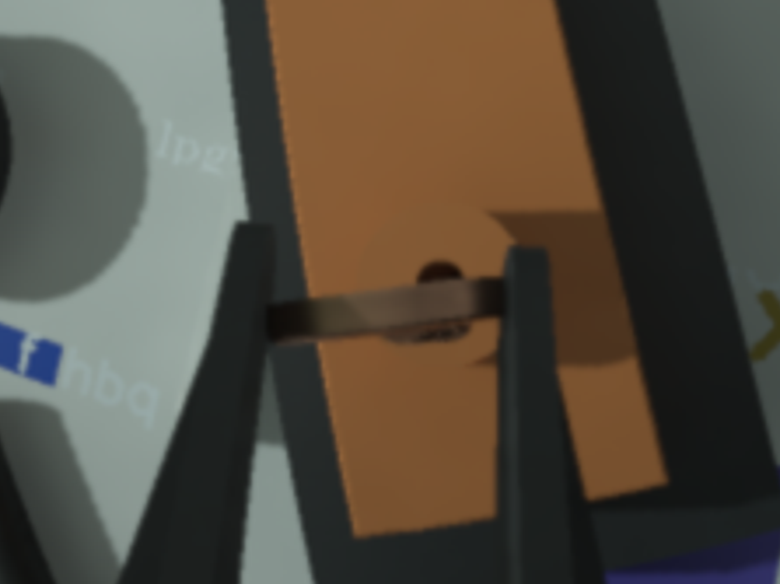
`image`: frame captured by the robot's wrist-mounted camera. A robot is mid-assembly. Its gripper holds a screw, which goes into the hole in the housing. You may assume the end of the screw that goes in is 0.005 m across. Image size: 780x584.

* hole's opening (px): [440, 284]
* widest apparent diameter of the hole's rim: 50 px
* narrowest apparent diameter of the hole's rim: 49 px
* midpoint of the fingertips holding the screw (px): [390, 248]
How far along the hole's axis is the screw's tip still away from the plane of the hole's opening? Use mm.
Unclear when looking along the axis: about 2 to 15 mm. A side view would help.
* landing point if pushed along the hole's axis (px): [456, 319]
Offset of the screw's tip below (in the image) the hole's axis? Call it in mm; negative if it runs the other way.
3.9
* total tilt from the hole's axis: 0°
